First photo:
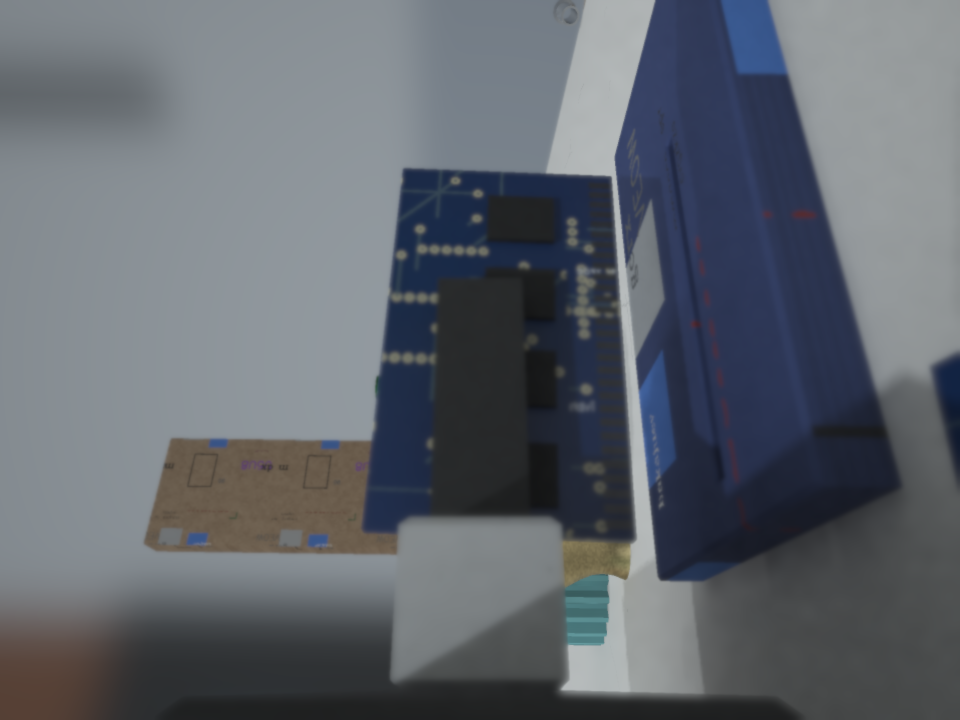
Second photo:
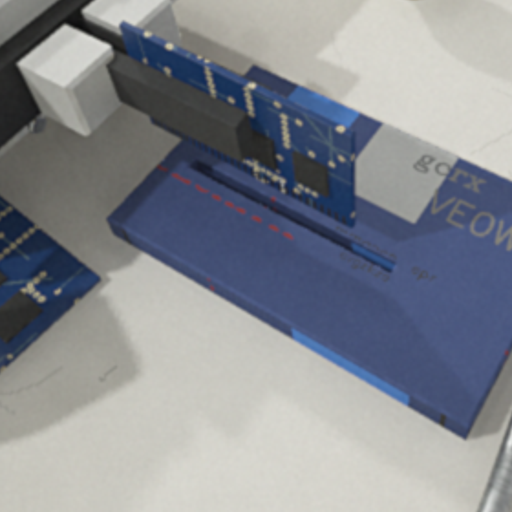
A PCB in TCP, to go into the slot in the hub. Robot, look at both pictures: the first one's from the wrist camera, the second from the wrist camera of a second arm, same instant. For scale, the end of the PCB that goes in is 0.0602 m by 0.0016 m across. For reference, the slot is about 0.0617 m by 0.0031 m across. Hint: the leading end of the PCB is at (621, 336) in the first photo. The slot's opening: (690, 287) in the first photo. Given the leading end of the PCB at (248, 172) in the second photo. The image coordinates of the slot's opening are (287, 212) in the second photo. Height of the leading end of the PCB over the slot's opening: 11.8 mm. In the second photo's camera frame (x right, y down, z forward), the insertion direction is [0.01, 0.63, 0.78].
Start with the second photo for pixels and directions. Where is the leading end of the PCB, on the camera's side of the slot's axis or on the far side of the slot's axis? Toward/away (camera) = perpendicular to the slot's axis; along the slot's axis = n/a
far side
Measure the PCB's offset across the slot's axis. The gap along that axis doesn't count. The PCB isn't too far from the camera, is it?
Yes, it is.
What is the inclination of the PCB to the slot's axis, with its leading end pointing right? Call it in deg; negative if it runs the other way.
-1
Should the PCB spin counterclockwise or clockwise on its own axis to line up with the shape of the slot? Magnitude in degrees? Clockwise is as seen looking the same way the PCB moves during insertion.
0 deg
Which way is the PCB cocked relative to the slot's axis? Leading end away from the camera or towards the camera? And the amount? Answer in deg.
away, 1 deg
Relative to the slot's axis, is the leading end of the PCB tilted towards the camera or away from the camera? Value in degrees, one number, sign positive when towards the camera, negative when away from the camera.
-1
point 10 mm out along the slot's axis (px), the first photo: (626, 286)
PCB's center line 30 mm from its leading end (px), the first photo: (420, 328)
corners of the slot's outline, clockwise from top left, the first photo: (670, 133), (723, 476), (716, 482), (665, 146)
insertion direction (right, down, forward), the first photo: [1.00, 0.01, 0.00]
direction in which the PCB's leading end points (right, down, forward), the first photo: [1.00, 0.04, 0.00]
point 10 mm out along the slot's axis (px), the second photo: (284, 189)
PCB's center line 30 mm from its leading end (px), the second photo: (233, 90)
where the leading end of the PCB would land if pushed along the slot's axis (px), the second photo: (254, 199)
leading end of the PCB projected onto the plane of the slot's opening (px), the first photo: (701, 337)
